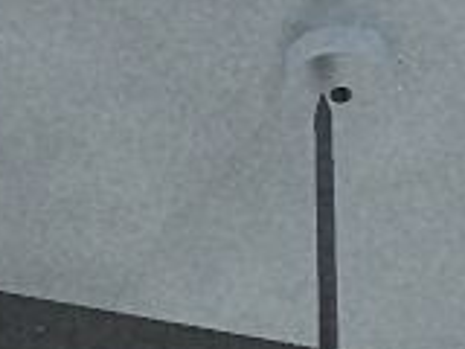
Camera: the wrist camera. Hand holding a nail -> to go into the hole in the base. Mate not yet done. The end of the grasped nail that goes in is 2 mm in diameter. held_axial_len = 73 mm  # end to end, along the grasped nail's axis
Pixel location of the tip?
(322, 93)

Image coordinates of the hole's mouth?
(340, 95)

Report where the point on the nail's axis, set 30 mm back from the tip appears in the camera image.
(328, 328)

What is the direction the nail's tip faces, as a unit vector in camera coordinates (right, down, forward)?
[-0.02, -0.90, 0.43]

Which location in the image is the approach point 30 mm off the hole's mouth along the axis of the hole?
(348, 329)

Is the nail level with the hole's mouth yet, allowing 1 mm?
yes

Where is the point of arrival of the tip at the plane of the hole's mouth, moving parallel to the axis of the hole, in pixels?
(322, 92)

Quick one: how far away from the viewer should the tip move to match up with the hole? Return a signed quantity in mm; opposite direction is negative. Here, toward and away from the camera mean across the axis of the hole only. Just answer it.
0

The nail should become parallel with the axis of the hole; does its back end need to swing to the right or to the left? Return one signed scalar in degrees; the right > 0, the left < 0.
0

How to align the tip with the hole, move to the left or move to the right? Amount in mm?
right, 2 mm

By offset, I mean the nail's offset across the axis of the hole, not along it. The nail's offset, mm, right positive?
-2 mm

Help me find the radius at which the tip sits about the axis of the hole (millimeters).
2 mm
